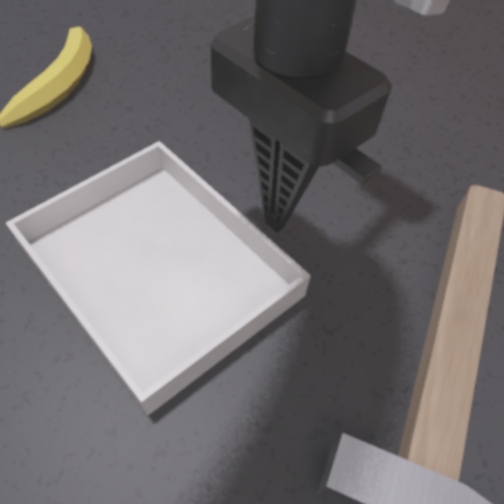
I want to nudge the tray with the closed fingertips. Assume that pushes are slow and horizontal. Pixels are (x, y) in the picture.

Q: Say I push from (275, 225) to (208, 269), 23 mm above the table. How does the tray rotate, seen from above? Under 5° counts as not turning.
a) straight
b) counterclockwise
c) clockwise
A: c
